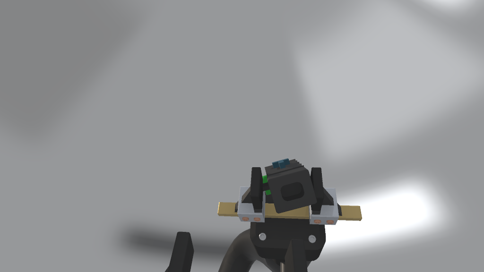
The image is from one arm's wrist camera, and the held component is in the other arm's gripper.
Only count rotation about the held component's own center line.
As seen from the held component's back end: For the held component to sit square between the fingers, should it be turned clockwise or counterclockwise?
Counterclockwise
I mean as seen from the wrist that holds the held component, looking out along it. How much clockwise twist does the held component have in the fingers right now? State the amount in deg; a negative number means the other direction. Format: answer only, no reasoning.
+15
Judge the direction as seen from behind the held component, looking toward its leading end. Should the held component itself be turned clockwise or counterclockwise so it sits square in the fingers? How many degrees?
Counterclockwise, 15°
